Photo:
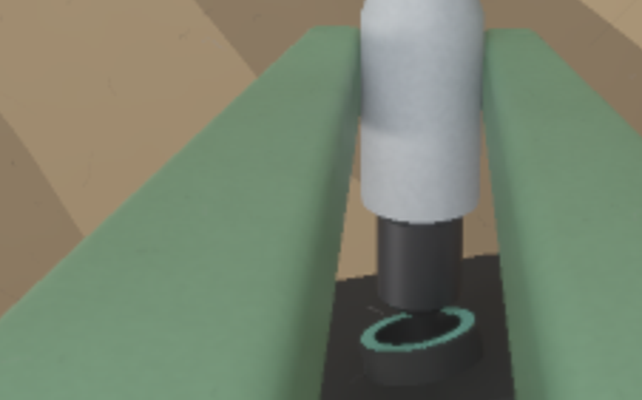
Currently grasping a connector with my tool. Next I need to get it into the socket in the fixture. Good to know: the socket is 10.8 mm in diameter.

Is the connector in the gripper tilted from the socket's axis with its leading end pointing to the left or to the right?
Left
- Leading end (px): x=419, y=301

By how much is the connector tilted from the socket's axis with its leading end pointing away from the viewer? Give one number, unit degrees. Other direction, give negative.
+12

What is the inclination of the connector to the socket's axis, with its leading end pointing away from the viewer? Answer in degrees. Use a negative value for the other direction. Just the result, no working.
+12
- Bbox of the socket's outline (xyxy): [373, 312, 461, 345]
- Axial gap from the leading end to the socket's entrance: 2.0 mm
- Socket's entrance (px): x=417, y=328
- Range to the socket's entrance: 14.5 cm
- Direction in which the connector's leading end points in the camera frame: [-0.02, 0.97, 0.25]
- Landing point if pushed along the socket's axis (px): x=422, y=316

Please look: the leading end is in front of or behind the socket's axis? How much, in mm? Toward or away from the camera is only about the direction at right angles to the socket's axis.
Behind, 4.2 mm

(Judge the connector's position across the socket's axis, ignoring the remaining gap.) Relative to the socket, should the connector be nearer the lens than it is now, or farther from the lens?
Nearer
